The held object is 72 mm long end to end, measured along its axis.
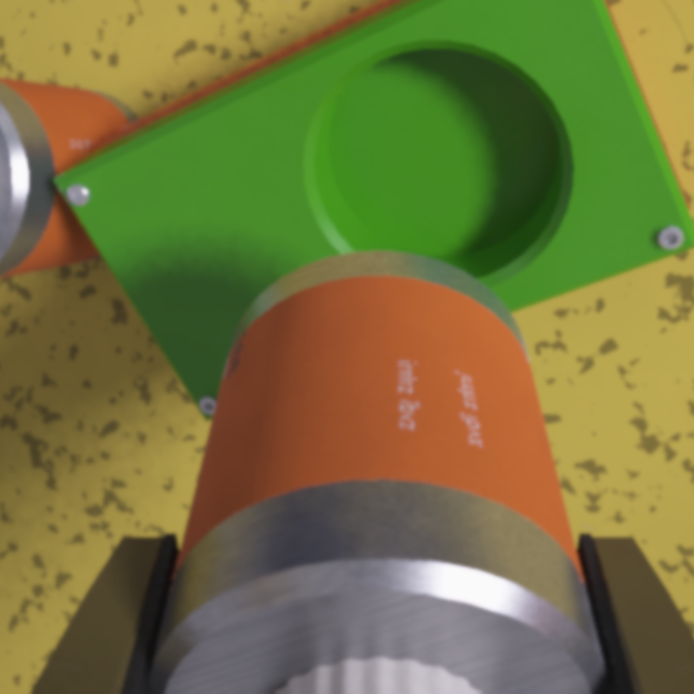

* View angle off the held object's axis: 41°
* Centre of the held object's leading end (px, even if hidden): (377, 368)
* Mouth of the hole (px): (435, 175)
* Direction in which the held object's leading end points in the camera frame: [0.00, -0.48, 0.88]
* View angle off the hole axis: 20°
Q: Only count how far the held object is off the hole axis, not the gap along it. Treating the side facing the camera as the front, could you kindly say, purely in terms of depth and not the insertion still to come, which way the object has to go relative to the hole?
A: Toward the front
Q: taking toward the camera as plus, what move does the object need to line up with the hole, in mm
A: +23.5 mm
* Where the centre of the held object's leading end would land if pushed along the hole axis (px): (403, 269)
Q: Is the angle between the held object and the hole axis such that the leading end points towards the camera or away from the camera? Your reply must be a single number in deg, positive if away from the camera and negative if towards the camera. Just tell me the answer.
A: -7
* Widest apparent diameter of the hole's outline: 251 px
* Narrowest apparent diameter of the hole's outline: 236 px
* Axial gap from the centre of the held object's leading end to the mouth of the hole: 39.8 mm
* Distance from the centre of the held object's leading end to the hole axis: 23.6 mm
